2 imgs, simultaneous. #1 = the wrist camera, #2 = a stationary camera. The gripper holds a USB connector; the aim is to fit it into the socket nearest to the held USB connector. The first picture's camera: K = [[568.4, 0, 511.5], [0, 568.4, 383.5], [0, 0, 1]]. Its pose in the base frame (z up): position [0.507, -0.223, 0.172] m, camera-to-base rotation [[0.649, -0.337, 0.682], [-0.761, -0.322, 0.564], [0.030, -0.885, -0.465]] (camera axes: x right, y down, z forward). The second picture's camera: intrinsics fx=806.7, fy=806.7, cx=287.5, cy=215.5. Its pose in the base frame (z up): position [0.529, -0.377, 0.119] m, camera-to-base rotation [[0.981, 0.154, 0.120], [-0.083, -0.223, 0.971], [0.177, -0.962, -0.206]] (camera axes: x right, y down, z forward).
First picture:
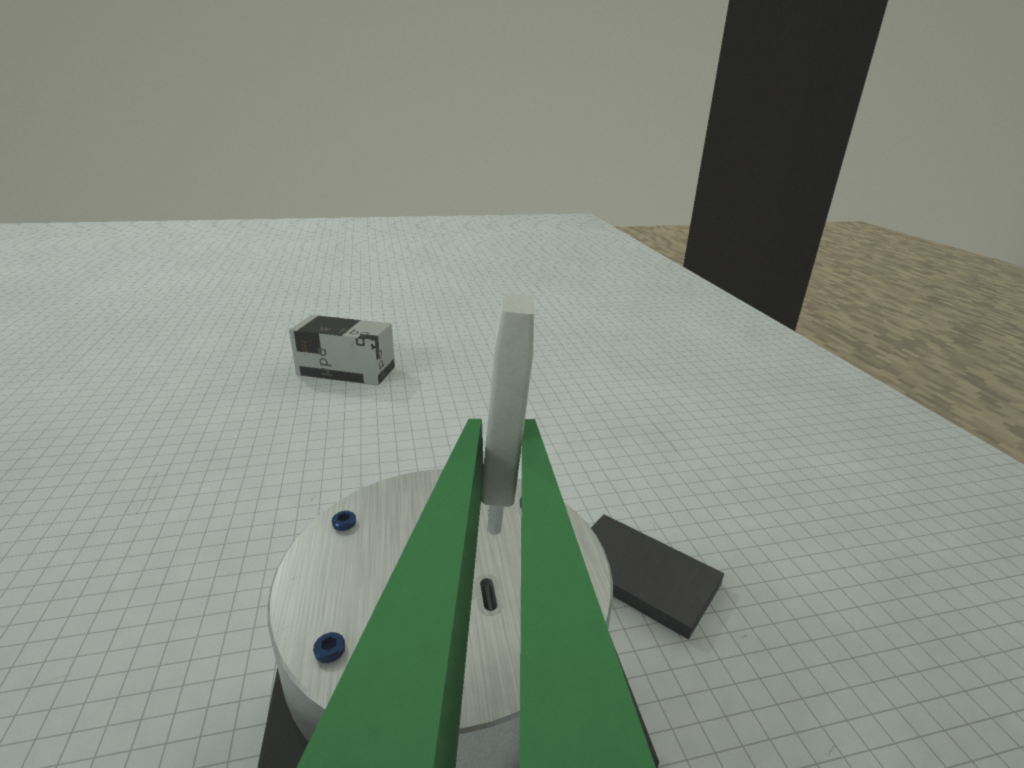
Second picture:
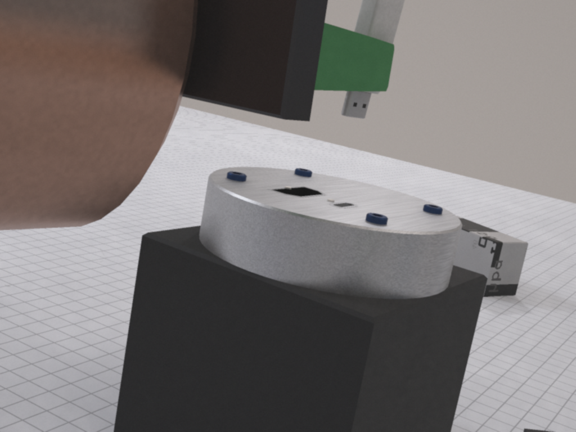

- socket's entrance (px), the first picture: (488, 594)
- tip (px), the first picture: (494, 519)
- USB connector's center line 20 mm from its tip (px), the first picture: (505, 423)
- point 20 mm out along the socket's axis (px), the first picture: (489, 518)
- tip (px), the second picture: (352, 116)
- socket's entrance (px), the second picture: (343, 205)
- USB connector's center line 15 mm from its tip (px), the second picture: (368, 59)
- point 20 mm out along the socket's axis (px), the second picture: (358, 131)
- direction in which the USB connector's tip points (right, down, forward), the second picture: [-0.24, 0.94, 0.24]
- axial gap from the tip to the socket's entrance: 24 mm
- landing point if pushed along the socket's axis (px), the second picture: (335, 206)
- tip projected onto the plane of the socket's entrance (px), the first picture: (492, 613)
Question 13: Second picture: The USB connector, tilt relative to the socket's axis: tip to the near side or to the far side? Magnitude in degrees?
far side, 1.7 degrees
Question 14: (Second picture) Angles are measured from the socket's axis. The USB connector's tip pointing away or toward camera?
away
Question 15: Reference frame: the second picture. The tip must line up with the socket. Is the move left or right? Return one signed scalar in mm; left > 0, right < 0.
-2
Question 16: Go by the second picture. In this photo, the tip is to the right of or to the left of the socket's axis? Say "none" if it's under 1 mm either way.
left
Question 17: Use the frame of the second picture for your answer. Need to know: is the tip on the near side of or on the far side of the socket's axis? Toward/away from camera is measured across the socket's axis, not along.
near side
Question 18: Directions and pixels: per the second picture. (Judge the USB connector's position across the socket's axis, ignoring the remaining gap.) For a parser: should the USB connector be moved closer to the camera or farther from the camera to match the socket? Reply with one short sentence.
It should be moved farther from the camera.
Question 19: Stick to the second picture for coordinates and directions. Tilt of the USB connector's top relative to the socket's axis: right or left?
right
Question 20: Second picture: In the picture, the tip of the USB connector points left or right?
left
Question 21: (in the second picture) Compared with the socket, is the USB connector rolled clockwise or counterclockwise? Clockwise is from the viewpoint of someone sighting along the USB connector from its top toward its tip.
clockwise
